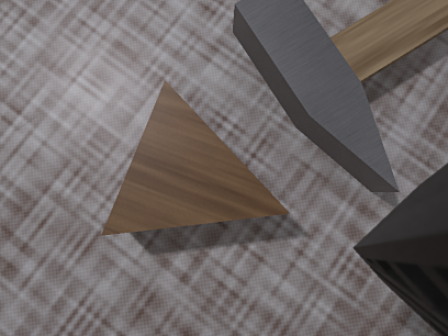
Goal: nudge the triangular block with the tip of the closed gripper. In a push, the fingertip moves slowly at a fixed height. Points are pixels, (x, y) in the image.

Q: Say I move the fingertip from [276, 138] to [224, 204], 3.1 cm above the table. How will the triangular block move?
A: It slides, and turns clockwise by about 35° (seen from above).
